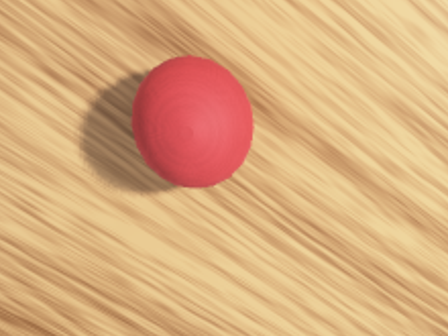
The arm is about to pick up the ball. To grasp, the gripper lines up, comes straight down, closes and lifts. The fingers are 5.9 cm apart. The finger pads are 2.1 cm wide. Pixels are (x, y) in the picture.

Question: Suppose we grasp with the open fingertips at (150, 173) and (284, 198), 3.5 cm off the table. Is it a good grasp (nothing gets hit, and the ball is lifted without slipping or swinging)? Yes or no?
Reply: No
